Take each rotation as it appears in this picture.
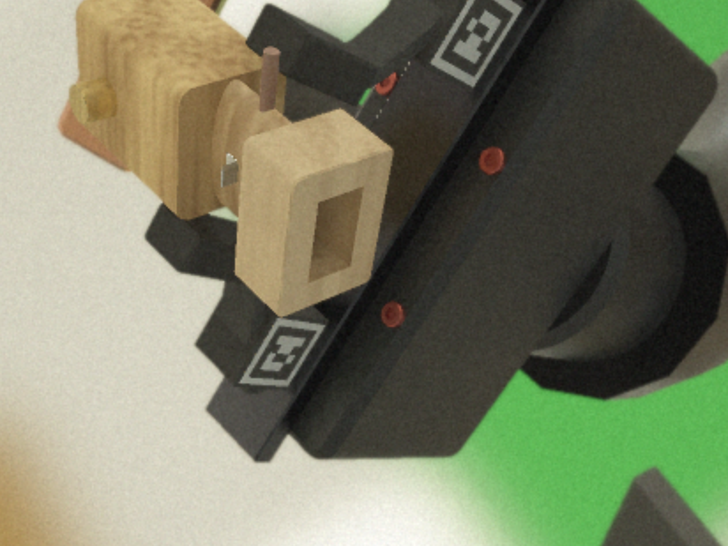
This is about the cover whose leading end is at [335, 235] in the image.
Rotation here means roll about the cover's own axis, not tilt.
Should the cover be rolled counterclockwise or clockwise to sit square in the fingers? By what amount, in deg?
Clockwise, 31 degrees
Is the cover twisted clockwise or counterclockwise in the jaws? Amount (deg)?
Counterclockwise, 31 degrees
